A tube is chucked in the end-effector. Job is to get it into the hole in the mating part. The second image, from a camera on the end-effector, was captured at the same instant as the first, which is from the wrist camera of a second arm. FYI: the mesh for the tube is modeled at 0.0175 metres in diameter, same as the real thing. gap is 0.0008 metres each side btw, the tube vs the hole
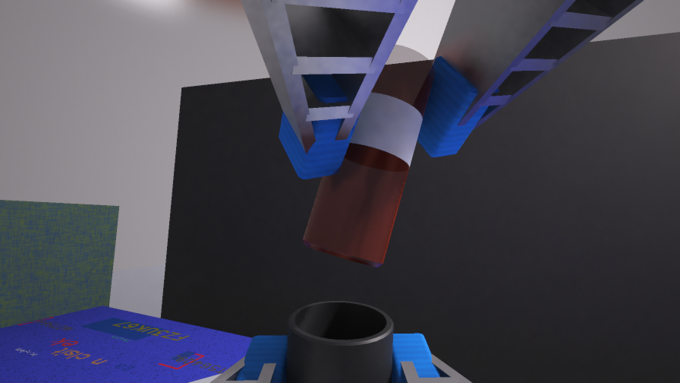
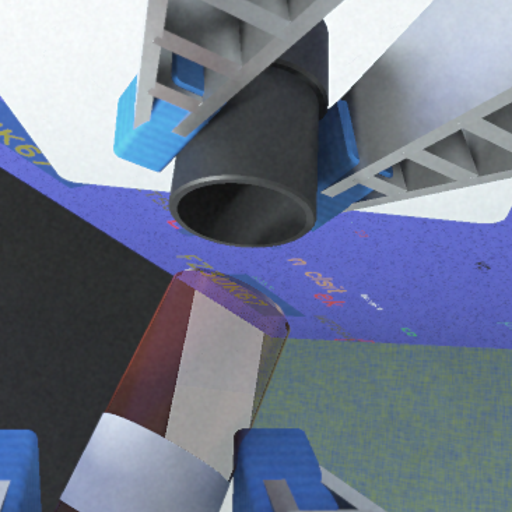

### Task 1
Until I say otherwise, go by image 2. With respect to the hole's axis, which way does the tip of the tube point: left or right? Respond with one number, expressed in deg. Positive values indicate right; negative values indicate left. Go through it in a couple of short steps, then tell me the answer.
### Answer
Tip at (232, 299)
20 mm back along its center line: (171, 434)
If it were straight, that would be at (218, 451)
The difference has a component of 48.9 px left
At about 8.07 px/mm, that's 48.9 / 8.07 = 6.1 mm
Its tail end leans asin(6.1 / 20) = 18° that way, so its tip points right
=> 18
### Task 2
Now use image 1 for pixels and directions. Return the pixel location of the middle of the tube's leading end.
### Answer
(341, 255)
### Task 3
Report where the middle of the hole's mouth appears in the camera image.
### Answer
(340, 318)
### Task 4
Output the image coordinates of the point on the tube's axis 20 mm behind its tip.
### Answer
(367, 166)
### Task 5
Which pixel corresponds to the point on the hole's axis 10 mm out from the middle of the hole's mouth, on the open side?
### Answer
(342, 271)
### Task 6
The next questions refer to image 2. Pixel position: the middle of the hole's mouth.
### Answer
(240, 216)
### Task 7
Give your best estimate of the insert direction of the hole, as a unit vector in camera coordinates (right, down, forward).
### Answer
[0.18, -0.84, 0.52]
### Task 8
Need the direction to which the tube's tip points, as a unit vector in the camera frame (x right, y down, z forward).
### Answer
[0.47, -0.77, 0.44]
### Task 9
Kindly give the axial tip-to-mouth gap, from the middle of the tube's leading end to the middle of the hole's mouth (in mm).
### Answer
13.1
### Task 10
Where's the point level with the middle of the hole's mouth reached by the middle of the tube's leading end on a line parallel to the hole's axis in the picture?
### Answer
(239, 218)
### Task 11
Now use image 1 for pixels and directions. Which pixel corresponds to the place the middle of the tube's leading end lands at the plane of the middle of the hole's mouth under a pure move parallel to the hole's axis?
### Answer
(339, 317)
